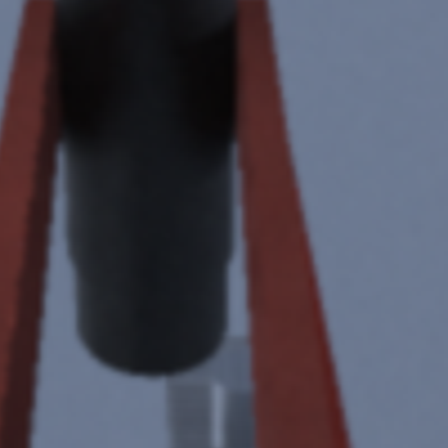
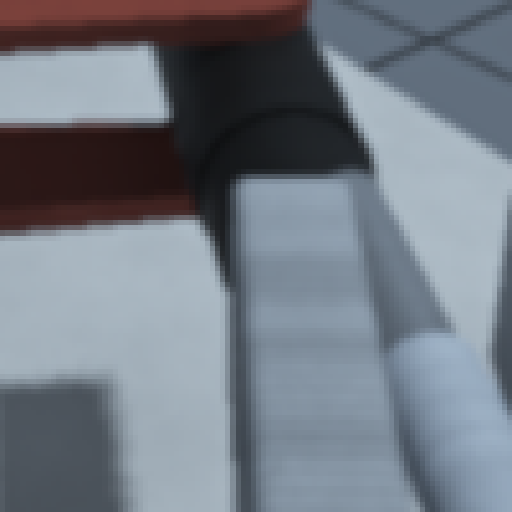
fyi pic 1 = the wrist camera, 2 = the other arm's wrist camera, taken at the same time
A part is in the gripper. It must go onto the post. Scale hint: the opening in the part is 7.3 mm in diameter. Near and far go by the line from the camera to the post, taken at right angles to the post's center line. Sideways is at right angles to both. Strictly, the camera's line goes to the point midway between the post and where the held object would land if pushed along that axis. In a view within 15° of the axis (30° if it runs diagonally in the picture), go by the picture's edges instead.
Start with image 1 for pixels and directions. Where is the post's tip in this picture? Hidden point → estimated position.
(240, 370)
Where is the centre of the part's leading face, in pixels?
(151, 322)
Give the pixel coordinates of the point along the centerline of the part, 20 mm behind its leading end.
(149, 177)
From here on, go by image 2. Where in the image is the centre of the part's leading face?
(309, 254)
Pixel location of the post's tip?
(345, 206)
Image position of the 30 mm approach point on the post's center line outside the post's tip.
(273, 53)
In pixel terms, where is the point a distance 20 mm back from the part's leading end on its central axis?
(268, 144)
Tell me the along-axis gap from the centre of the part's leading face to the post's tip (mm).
8
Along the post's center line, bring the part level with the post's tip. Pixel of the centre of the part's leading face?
(329, 303)
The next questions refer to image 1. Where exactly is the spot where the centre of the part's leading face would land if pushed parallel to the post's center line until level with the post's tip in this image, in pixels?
(154, 375)
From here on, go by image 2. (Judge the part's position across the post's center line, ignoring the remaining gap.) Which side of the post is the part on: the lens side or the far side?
the far side
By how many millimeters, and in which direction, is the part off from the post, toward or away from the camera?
9 mm away from the camera
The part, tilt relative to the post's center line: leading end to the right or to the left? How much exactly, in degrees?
1° left
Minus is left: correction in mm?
5 mm
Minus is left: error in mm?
-5 mm
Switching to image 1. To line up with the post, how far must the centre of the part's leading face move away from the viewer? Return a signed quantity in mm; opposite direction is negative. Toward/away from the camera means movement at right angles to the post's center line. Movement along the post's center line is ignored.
1
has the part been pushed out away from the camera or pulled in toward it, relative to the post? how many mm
pulled in toward the camera, 1 mm
